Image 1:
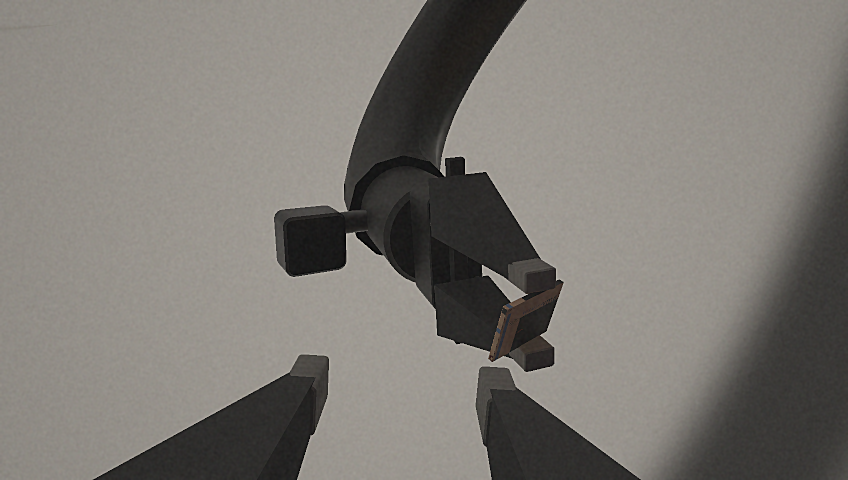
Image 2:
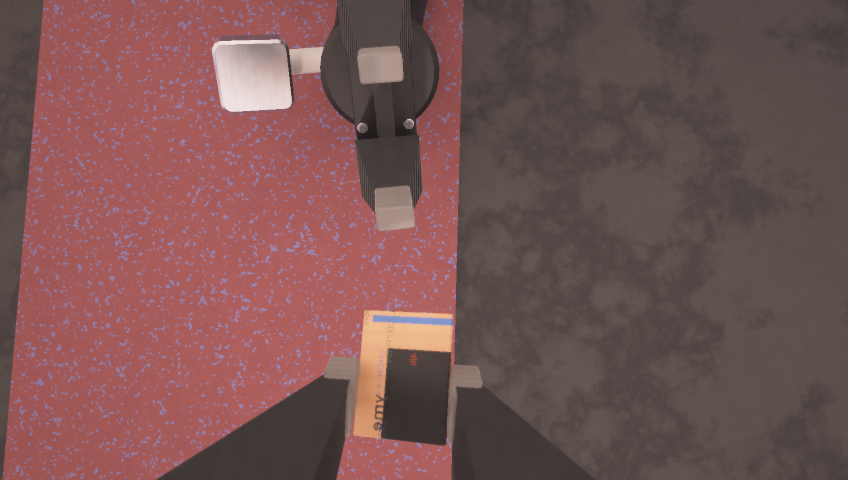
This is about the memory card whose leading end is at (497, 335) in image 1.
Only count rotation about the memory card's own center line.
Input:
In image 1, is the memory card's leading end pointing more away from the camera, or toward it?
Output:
toward
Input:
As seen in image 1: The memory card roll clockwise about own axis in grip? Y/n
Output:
yes
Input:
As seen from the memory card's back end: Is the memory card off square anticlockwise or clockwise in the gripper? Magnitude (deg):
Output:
18° anticlockwise
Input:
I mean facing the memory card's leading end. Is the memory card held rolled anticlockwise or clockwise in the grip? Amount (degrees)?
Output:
18° clockwise
